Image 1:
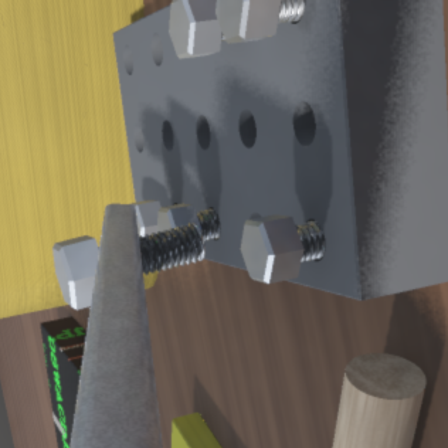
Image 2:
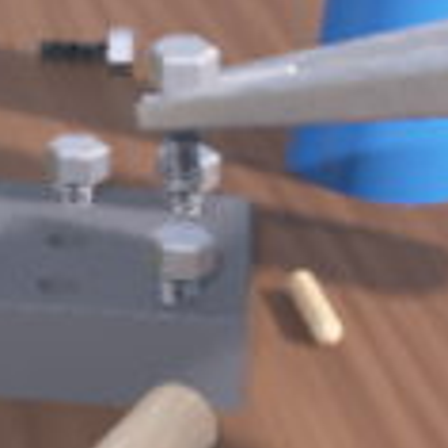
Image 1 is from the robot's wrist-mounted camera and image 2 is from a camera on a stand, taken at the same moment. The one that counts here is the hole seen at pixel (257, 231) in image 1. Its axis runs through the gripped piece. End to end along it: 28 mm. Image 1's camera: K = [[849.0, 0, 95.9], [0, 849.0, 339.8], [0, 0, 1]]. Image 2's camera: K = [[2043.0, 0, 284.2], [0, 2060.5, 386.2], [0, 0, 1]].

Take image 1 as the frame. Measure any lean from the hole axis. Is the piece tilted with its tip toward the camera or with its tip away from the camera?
It's tilted 3° with its tip toward the camera.

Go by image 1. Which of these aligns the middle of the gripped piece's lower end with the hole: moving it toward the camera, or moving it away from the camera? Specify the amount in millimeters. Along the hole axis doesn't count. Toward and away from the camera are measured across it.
Away, 24.8 mm

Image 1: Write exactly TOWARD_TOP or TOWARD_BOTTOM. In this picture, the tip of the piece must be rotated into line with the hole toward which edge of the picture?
TOWARD_BOTTOM

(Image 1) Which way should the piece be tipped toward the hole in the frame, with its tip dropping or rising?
dropping
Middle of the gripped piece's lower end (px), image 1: [198, 241]
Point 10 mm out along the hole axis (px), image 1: [218, 238]
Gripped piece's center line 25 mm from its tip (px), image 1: [79, 272]
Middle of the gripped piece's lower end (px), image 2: [180, 175]
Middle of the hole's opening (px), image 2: [58, 286]
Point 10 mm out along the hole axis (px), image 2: [59, 242]
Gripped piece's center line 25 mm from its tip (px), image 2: [182, 63]
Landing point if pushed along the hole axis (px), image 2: [174, 285]
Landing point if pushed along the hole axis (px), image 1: [309, 219]

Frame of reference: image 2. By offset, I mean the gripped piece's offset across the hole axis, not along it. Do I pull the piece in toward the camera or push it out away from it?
Pull it in toward the camera, 3.2 mm.

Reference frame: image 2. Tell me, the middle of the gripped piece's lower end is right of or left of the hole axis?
Right
